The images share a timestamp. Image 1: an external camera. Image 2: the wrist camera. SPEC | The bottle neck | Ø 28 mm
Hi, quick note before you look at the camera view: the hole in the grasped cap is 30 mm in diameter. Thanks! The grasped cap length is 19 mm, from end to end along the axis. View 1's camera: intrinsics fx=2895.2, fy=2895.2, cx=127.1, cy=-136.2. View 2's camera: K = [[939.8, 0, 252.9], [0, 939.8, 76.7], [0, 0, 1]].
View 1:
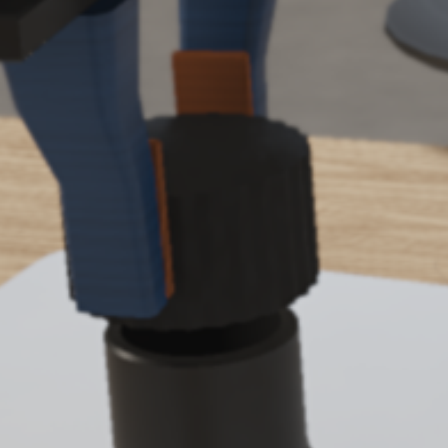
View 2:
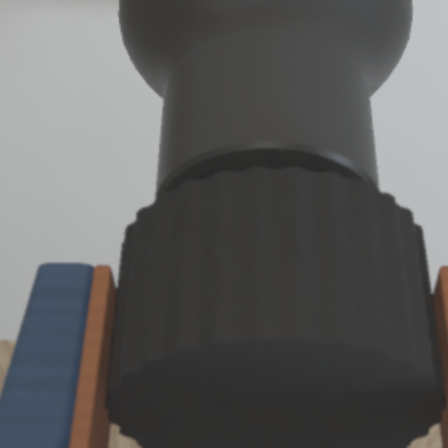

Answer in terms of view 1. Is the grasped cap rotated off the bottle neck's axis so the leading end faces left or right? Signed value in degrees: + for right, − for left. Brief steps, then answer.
Leading end at (194, 281)
10 mm back along its center line: (188, 214)
If it were straight, that would be at (188, 214)
The difference has a component of 0.3 px left
At about 7.11 px/mm, that's 0.3 / 7.11 = 0.0 mm
Its back end leans asin(0.0 / 10) = 0° that way
So: 0

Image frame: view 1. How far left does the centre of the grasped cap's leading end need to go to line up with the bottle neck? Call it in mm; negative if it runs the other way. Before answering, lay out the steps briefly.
Leading end at (194, 281), bottle neck at (200, 324)
Gap along the axis ≈ 6.3 mm
Pushed straight on, it lands at (197, 322)
Its miss has a component of 3.3 px left
Scale that way ≈ 7.06 px/mm
Offset = 3.3 / 7.06 = 0.5 mm
So: -0.5

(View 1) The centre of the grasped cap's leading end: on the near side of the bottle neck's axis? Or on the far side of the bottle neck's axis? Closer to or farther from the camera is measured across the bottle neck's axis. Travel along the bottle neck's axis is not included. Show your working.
View 1: leading end at (194, 281), bottle neck at (200, 324)
View 2: leading end at (273, 254), bottle neck at (267, 213)
Let g be the gap along the axis, d the offset away from view 1's camera, and s the offset to the right in view 1
s ≈ -0.5 mm
In view 1 it looks 6.1 mm out along the axis: 0.93 g + 0.38 d = 6.1
In view 2 it looks 0.6 mm across the axis (right is positive): 0.93 d + 0.36 s = 0.6
Solving: g = 6.2 mm, d = 0.8 mm
So: far side

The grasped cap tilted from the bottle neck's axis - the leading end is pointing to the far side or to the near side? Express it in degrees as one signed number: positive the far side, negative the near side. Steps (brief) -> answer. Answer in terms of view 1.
If it were straight, the grasped cap would be seen about 69° from end-on
It's seen about 69° from end-on
Its back end leans 69 - 69 = 0°
So: 0
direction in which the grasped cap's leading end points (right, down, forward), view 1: [0.08, 0.97, 0.22]
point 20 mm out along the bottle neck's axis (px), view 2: (269, 368)
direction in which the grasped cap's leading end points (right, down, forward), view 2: [0.00, -0.75, 0.66]
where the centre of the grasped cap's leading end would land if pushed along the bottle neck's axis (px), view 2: (272, 209)

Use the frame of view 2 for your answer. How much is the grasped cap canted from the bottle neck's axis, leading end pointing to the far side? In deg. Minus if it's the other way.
0
